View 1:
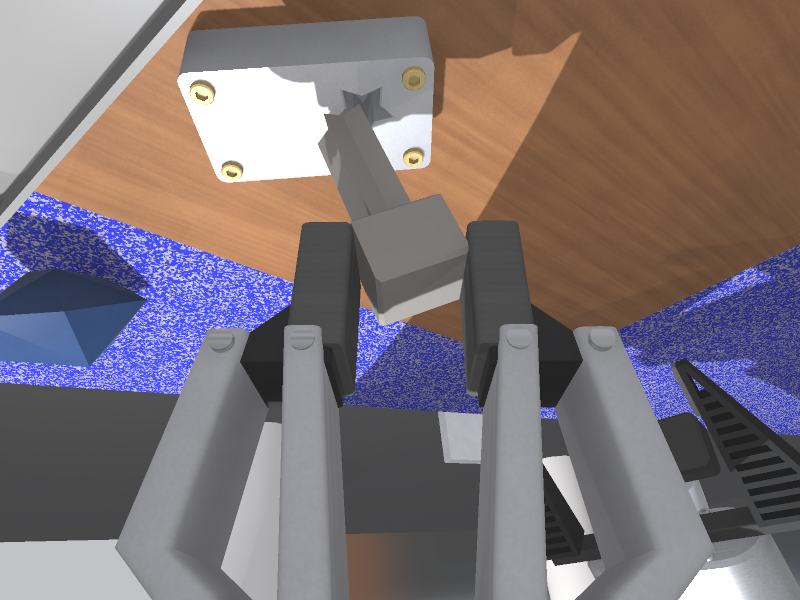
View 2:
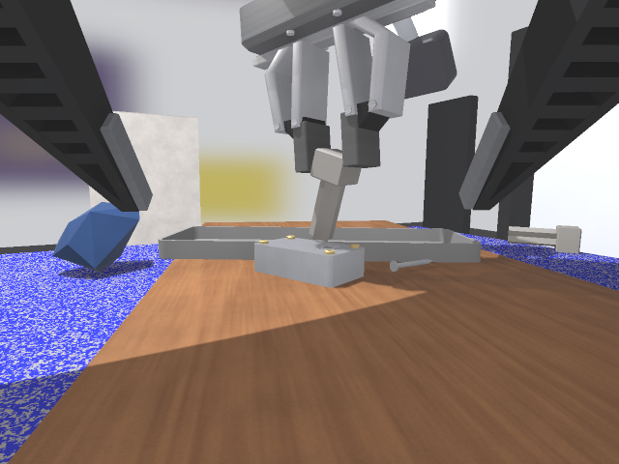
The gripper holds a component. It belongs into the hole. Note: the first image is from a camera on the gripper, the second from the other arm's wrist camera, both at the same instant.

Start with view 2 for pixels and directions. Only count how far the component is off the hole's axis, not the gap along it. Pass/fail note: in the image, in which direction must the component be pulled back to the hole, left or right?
Right
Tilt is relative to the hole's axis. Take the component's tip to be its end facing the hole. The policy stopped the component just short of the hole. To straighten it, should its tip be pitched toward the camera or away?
Its tip should be pitched toward the camera.
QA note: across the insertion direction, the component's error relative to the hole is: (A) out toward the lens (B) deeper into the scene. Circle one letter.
B
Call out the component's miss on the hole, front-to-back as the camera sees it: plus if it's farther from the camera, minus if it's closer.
+3.0 mm
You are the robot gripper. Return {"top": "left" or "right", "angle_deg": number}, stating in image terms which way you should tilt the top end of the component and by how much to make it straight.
{"top": "left", "angle_deg": 11.7}
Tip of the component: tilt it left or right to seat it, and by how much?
Right by 11.7°
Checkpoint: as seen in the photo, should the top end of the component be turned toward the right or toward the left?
left
